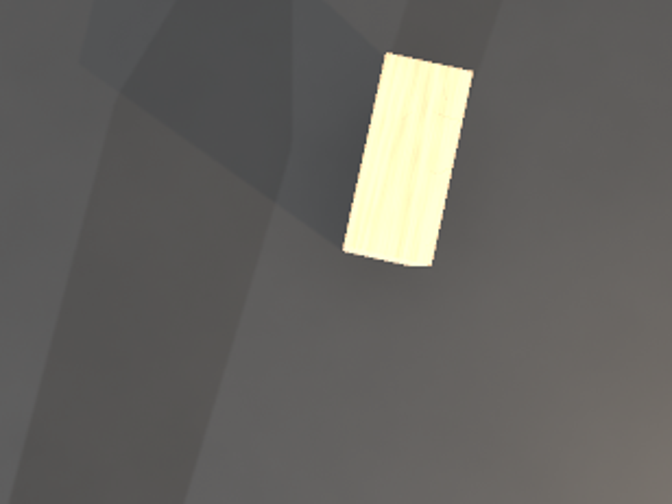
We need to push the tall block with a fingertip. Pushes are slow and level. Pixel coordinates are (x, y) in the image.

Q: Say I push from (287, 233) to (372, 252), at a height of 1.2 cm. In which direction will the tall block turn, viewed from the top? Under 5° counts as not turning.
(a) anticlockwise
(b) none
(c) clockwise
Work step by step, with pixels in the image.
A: In the image, it goes mostly right.
The center of mass is at (400, 171). Projected to the push's height, it's at (395, 180).
The push's line passes below the center of mass.
Pushing right, below the center of mass, turns it counterclockwise.
Answer: a
